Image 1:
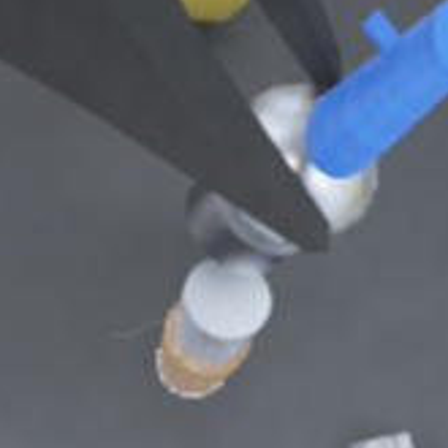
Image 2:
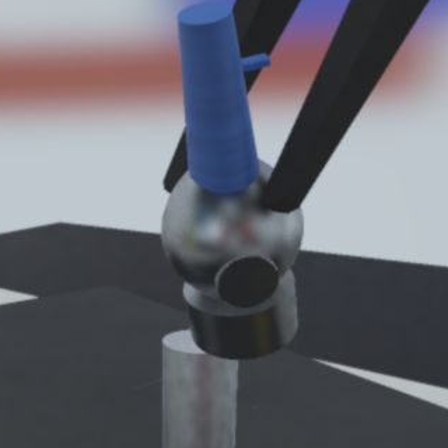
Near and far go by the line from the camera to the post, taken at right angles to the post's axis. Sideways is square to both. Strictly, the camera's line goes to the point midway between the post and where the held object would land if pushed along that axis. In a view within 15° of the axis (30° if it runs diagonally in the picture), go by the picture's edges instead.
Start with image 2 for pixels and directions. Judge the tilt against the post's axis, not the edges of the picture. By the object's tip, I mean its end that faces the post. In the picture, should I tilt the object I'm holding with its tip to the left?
Yes
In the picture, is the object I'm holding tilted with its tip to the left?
No
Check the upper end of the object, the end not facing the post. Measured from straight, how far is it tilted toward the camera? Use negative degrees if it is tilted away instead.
20°
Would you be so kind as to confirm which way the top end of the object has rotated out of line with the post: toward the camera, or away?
Toward
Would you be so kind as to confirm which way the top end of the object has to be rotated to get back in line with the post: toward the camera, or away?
Away
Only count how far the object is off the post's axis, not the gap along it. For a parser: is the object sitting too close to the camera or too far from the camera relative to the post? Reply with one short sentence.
It is too close to the camera.
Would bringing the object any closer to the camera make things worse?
Yes
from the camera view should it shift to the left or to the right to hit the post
to the left
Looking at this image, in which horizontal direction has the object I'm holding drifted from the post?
To the right.
